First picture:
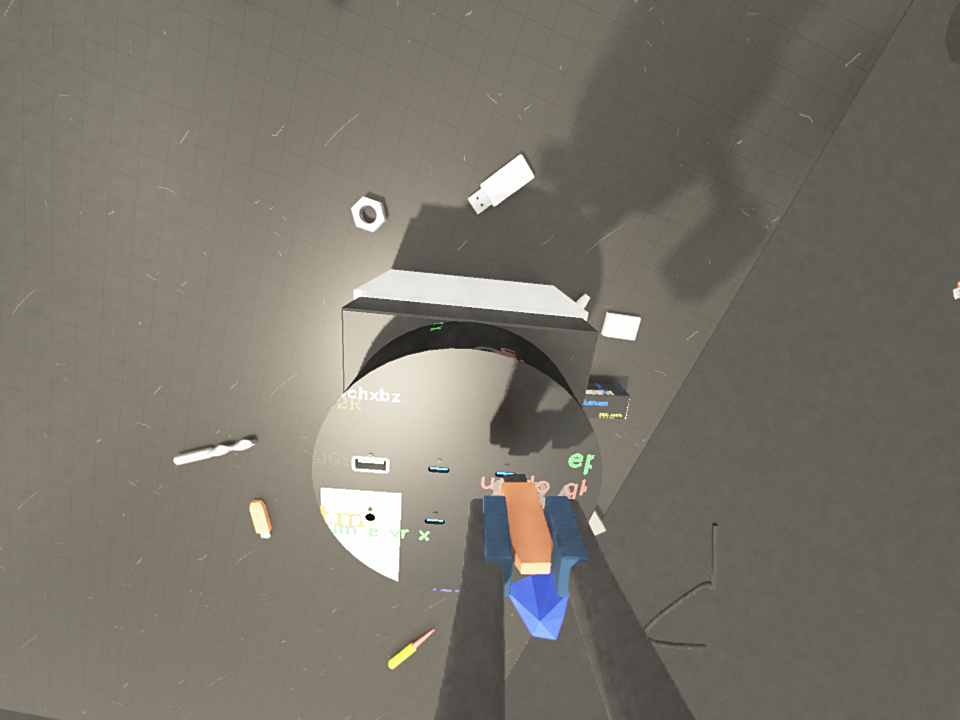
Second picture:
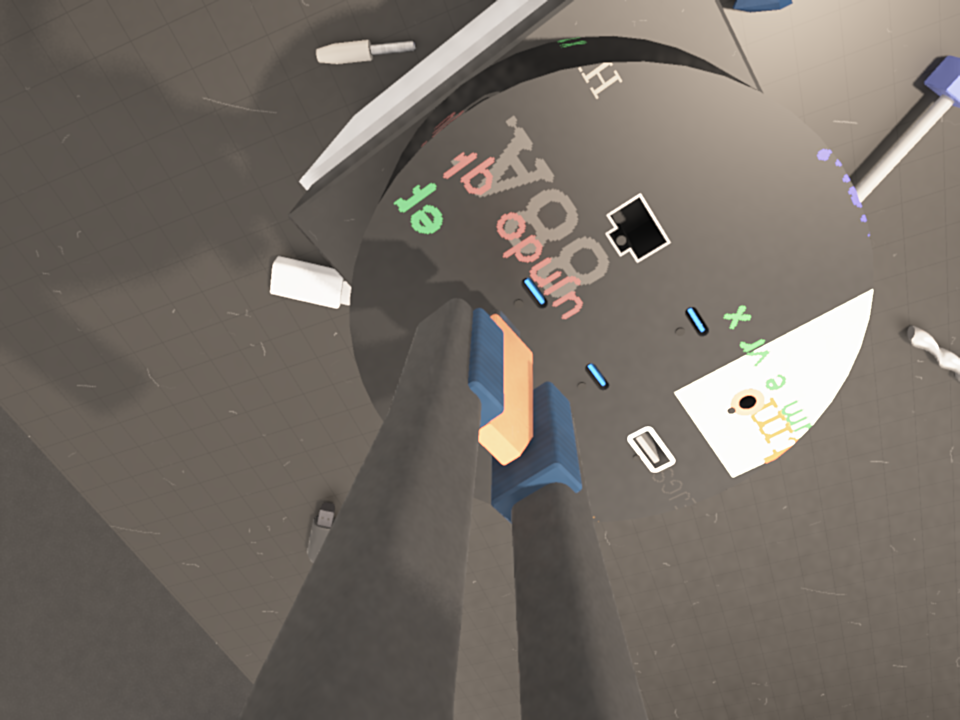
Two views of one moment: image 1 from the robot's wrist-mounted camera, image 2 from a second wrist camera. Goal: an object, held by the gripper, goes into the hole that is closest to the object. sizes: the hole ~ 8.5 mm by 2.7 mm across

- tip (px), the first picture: (514, 476)
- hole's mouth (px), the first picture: (505, 474)
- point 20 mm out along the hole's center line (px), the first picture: (510, 510)
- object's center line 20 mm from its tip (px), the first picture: (523, 514)
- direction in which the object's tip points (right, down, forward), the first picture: [-0.05, -0.32, 0.95]
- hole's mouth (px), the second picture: (534, 293)
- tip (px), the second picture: (505, 323)
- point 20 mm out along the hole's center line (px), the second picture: (539, 339)
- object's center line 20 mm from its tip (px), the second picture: (501, 375)
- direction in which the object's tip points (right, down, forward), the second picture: [0.07, -0.51, 0.86]
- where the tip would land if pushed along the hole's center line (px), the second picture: (505, 302)
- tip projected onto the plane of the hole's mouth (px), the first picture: (512, 461)

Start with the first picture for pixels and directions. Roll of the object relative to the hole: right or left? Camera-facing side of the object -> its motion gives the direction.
left

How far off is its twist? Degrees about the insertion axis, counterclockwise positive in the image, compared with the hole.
+4

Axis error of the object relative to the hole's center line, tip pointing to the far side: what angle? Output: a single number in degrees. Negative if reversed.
1

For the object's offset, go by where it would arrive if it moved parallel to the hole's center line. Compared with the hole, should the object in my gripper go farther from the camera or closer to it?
It should go farther from the camera.

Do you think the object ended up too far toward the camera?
Yes

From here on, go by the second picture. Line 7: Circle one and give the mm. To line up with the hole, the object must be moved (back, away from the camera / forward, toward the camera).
Forward, toward the camera, 1.9 mm

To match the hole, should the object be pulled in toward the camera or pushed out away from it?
Pulled in
